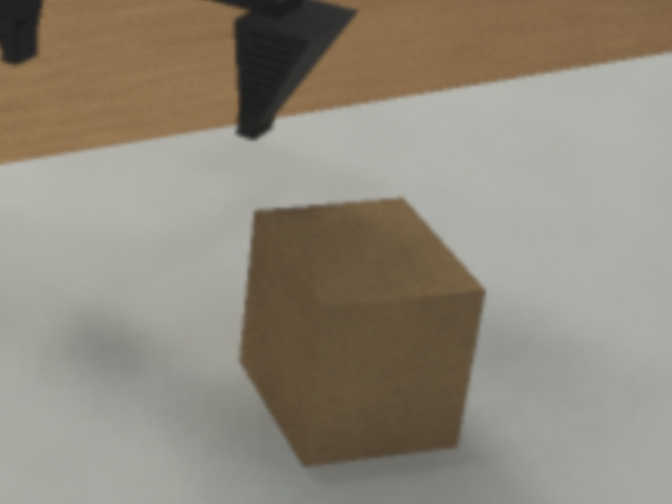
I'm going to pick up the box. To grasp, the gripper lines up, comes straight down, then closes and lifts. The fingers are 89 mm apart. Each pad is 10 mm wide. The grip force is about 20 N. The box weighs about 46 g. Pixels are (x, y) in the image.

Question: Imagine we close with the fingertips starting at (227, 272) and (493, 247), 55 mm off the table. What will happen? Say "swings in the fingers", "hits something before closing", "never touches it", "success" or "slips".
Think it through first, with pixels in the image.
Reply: Way in: clear.
The fingers overlap it by 3 mm from their tips.
Width at the pads: 51 mm
Once gripped, the pads press on it head-on.
Weight: about 46 g
Center of mass: (354, 327), 1 mm horizontally from the middle of where it's gripped
The pads can hold that.
Answer: success
